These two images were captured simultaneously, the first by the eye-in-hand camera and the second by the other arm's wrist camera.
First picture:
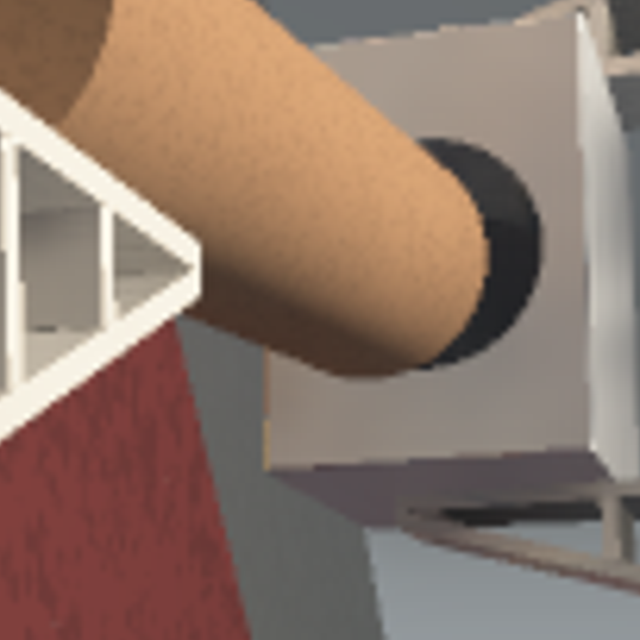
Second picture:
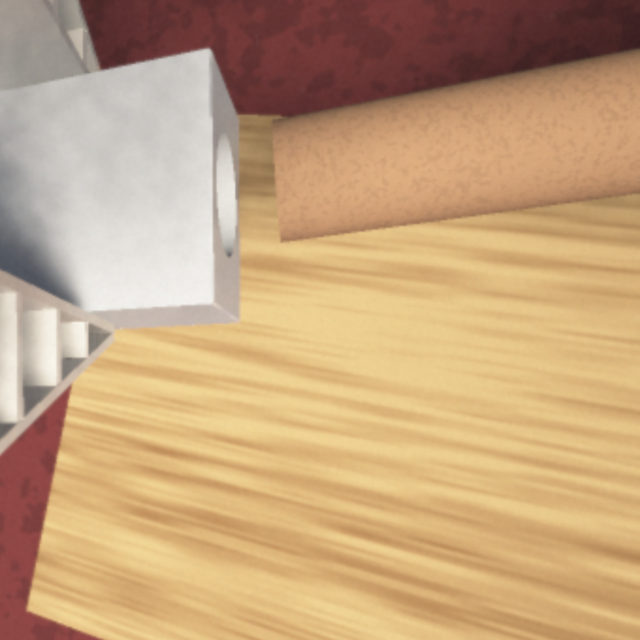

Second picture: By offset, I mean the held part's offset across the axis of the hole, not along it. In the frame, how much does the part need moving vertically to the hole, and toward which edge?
1.2 mm, toward the bottom edge
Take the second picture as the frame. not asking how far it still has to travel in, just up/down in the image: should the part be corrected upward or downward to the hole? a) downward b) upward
a
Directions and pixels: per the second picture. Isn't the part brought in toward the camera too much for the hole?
No
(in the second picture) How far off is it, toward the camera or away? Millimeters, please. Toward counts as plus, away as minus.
-4.5 mm
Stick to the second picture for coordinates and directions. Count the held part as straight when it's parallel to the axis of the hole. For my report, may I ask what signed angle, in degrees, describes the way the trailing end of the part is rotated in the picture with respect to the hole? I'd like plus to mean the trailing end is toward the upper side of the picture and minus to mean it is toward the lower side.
+2.2°
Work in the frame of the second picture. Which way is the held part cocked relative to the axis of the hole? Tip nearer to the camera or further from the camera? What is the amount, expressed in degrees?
4.0° nearer
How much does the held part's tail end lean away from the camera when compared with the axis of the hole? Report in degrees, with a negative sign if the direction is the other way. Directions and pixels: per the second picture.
4.0
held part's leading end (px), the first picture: [370, 263]
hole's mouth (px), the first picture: [425, 254]
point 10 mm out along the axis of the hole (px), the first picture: [408, 231]
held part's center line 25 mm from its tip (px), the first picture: [300, 221]
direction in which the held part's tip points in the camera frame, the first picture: [0.38, -0.04, 0.92]
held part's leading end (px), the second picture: [276, 182]
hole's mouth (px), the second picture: [227, 195]
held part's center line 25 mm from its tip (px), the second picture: [426, 157]
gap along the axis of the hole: 0.0085 m
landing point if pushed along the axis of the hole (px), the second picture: [230, 188]
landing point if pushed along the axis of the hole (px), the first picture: [386, 281]
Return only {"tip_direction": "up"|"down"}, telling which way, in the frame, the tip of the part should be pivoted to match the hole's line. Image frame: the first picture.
{"tip_direction": "down"}
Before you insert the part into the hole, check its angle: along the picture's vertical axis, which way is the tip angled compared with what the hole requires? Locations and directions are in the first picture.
Up
